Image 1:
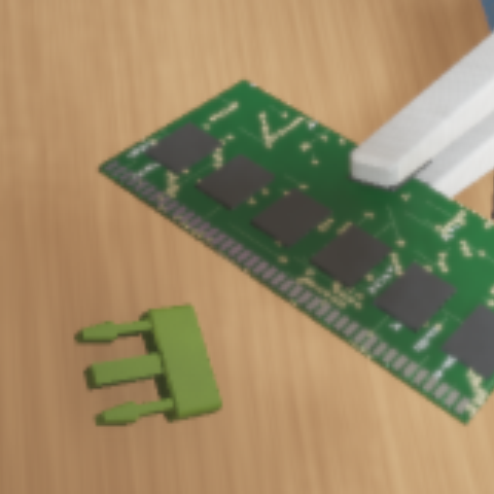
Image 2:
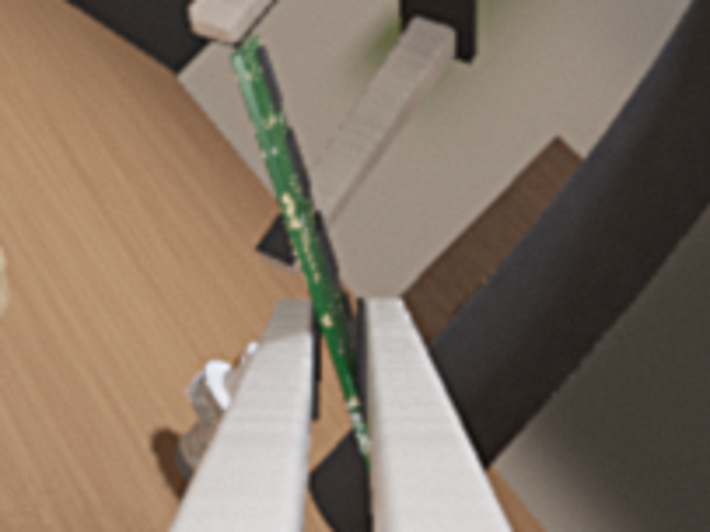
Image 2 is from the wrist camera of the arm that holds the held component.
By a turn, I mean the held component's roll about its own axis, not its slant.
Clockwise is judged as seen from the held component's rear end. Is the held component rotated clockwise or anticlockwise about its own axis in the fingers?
anticlockwise

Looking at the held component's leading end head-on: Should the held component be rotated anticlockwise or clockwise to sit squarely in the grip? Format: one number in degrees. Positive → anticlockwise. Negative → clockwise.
18
